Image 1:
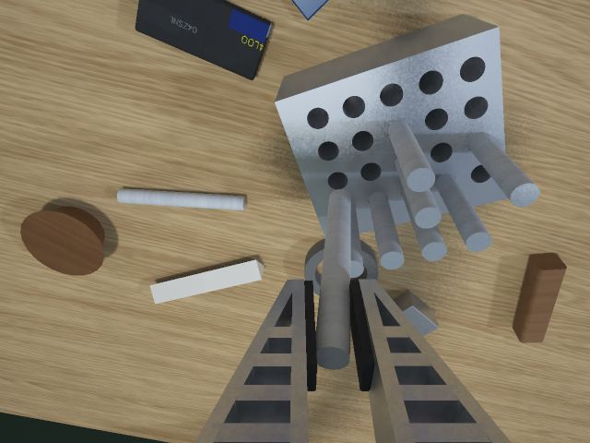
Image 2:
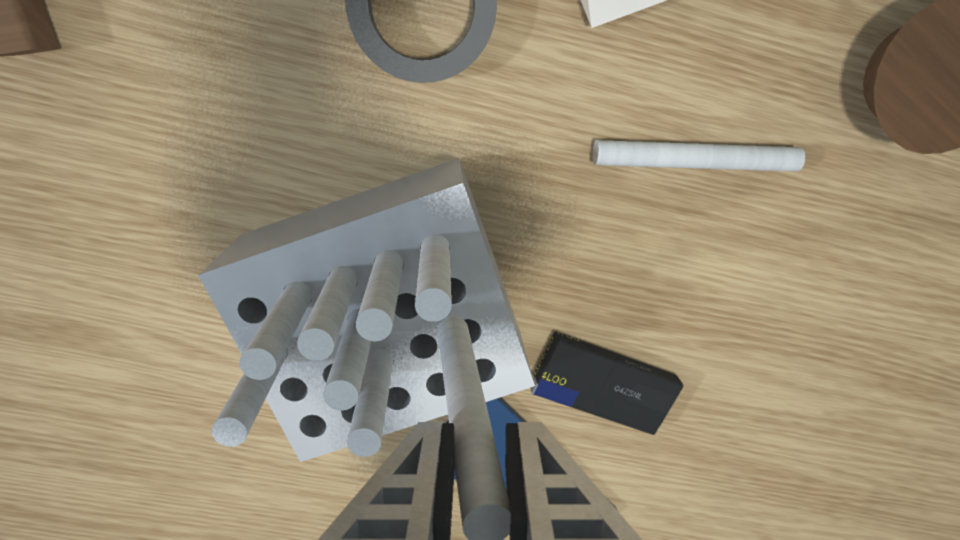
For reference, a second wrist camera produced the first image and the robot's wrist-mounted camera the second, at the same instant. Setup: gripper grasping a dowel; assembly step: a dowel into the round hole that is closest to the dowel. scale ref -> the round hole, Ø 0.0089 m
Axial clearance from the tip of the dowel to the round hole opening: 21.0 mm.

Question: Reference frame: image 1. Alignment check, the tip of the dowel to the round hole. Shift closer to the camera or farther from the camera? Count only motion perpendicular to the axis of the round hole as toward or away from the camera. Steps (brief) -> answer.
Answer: Image 1: tip at (340, 198), round hole at (337, 180)
Image 2: tip at (452, 330), round hole at (451, 291)
Let g be the gap along the axis, d the offset away from image 1's camera, and s the offset to the right in image 1
s ≈ 0.5 mm
In image 1 it looks 7.0 mm out along the axis: 0.47 g + 0.88 d = 7.0
In image 2 it looks 11.0 mm out along the axis: 0.38 g - 0.92 d + 0.09 s = 11.0
Solving: g = 21.0 mm, d = -3.2 mm
Answer: farther
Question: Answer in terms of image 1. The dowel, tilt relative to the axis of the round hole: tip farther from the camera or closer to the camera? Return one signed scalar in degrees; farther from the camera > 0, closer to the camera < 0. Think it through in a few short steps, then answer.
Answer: Tip at (340, 198)
50 mm back along its center line: (335, 287)
If it were straight, that would be at (346, 288)
The difference has a component of 1.0 px closer to the camera
At about 2.56 px/mm, that's 1.0 / 2.56 = 0.4 mm
Its back end leans asin(0.4 / 50) = 0° that way
Answer: 0
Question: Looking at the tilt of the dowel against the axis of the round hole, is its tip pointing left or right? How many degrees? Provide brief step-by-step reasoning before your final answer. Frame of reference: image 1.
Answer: Tip at (340, 198)
50 mm back along its center line: (335, 287)
If it were straight, that would be at (346, 288)
The difference has a component of 10.9 px left
At about 3.52 px/mm, that's 10.9 / 3.52 = 3.1 mm
Its back end leans asin(3.1 / 50) = 4° that way, so its tip points right
Answer: 4° right
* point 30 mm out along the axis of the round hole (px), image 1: (340, 218)
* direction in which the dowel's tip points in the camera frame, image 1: [0.12, -0.56, 0.82]
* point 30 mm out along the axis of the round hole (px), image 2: (453, 334)
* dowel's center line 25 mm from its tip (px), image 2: (461, 376)
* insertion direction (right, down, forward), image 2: [-0.06, -0.35, 0.94]
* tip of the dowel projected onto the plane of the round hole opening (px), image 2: (451, 300)
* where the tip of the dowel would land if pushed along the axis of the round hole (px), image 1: (338, 174)
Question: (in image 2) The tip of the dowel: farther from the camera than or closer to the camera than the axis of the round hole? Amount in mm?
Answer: 3.3 mm farther
